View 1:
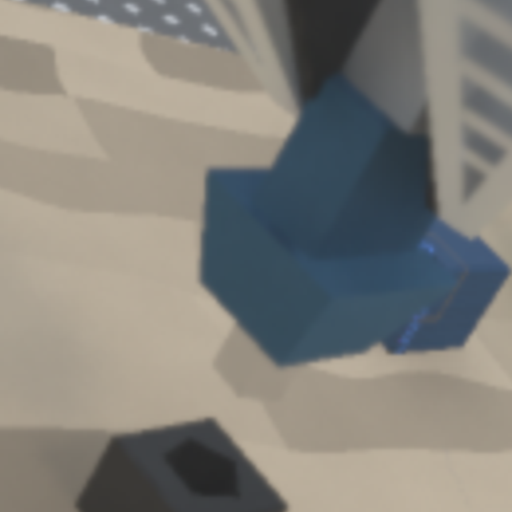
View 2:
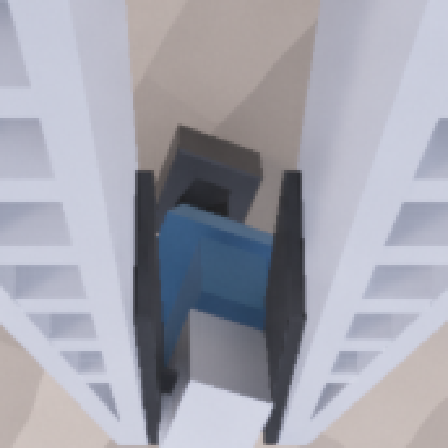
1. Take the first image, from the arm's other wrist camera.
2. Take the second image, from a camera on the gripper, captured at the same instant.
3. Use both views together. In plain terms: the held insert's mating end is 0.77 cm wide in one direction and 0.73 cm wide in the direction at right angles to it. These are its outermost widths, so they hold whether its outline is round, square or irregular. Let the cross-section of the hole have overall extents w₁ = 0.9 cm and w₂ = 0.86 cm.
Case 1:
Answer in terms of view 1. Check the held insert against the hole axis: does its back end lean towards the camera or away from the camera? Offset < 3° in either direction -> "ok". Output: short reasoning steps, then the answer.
If it were straight, the held insert would be seen about 59° from end-on
It's seen about 59° from end-on
Its back end leans 59 - 59 = 0°
Answer: ok
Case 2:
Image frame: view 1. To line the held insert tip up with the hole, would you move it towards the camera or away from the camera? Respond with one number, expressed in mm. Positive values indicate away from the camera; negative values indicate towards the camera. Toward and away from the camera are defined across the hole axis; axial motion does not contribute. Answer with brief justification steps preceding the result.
View 1: tip at [247, 378], hole at [204, 469]
View 2: tip at [209, 234], hole at [204, 205]
Let g be the gap along the axis, d the offset away from view 1's camera, and s the offset to the right in view 1
s ≈ -0.9 mm
In view 1 it looks 9.6 mm out along the axis: 0.83 g + 0.56 d = 9.6
In view 2 it looks 4.0 mm out along the axis: 0.42 g + 0.89 d + 0.16 s = 4.0
Solving: g = 12.4 mm, d = -1.2 mm
Answer: 1.2
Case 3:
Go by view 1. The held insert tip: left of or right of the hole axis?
Left
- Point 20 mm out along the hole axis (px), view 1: [291, 319]
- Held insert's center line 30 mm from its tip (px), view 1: [391, 132]
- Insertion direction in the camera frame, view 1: [-0.47, 0.81, 0.35]
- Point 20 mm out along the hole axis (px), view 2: [206, 267]
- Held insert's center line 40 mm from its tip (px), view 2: [213, 388]
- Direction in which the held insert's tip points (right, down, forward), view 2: [0.00, -0.58, 0.81]
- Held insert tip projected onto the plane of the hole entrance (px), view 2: [208, 197]
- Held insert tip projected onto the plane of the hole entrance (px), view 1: [193, 471]
